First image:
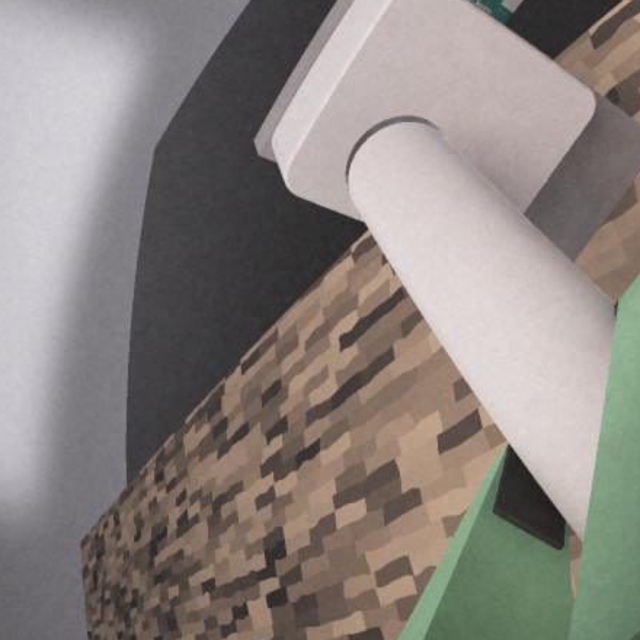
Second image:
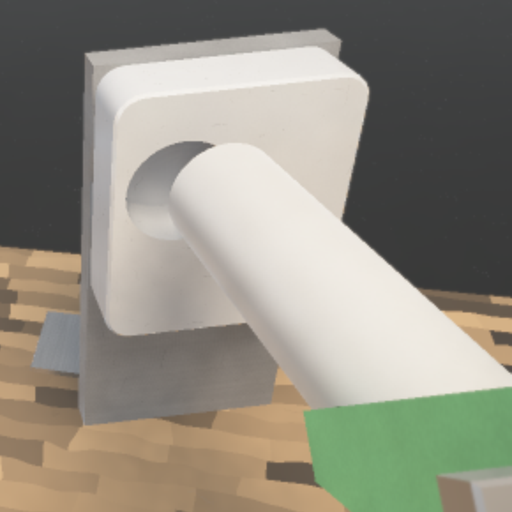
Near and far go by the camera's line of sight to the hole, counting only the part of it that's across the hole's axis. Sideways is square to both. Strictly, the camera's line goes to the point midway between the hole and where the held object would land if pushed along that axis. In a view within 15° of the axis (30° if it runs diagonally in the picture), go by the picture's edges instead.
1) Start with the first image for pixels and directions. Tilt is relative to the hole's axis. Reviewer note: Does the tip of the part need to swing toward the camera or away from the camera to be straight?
The tip needs to swing 3.0° toward the camera.
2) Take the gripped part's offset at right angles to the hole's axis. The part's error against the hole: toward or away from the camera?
Toward
